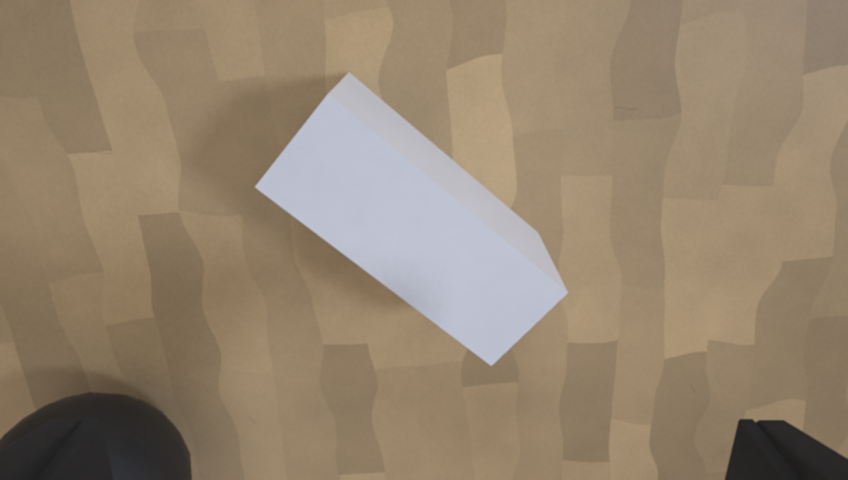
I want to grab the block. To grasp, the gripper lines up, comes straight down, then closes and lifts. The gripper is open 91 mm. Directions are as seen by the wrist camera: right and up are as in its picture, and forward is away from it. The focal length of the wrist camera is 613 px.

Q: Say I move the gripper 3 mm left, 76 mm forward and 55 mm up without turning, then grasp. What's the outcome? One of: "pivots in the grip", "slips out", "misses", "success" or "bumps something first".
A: success
